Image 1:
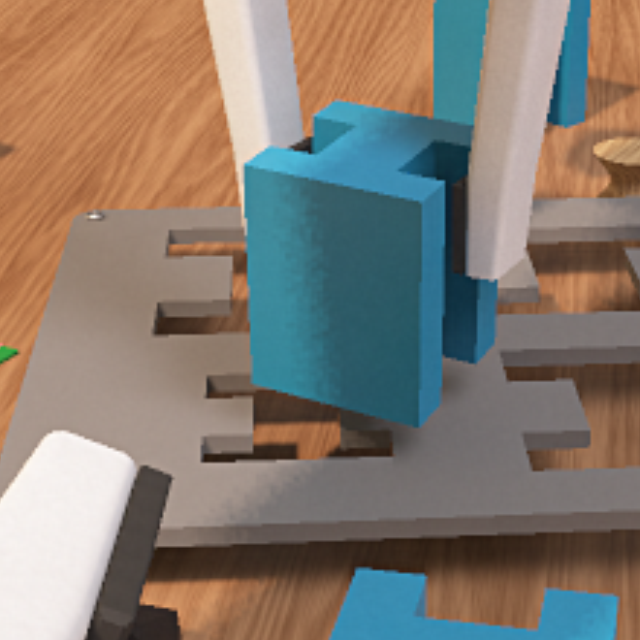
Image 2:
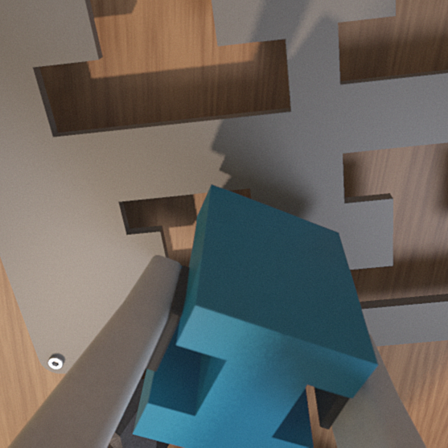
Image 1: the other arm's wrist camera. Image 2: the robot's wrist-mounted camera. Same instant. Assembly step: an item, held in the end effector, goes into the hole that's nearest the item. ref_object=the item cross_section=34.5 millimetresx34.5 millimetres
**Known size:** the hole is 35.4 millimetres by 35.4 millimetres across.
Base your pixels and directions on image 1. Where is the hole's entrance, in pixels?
[296, 413]
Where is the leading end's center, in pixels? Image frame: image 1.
[376, 363]
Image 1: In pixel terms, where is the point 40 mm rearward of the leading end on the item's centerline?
[376, 170]
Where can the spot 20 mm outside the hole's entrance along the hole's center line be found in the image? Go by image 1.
[293, 319]
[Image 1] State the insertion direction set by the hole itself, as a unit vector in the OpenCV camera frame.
[0.00, 0.91, 0.42]
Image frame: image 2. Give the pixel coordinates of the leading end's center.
[248, 262]
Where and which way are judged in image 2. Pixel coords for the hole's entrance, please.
[194, 252]
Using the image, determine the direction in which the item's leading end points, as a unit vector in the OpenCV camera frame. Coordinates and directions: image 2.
[-0.02, -0.49, 0.87]
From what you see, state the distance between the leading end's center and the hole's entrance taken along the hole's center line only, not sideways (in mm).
10 mm
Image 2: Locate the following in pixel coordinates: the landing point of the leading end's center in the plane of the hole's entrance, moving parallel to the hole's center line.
[249, 243]
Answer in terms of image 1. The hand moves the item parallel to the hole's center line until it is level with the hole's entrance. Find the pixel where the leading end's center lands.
[376, 408]
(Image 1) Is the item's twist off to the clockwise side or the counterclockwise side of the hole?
clockwise
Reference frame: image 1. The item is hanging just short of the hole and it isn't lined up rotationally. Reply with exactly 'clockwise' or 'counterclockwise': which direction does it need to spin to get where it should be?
counterclockwise
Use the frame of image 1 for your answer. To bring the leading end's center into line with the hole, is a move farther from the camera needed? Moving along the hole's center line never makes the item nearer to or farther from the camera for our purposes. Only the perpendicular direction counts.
no
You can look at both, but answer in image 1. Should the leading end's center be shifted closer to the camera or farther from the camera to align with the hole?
closer
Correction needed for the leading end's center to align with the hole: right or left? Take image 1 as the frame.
left
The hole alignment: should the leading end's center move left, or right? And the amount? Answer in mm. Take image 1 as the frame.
left, 16 mm
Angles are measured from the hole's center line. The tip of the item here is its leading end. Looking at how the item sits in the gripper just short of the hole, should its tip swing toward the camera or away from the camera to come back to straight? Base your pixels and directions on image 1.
Its tip should swing 4° toward the camera.
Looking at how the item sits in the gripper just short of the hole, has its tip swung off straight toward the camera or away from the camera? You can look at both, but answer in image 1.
Its tip has swung 4° away from the camera.
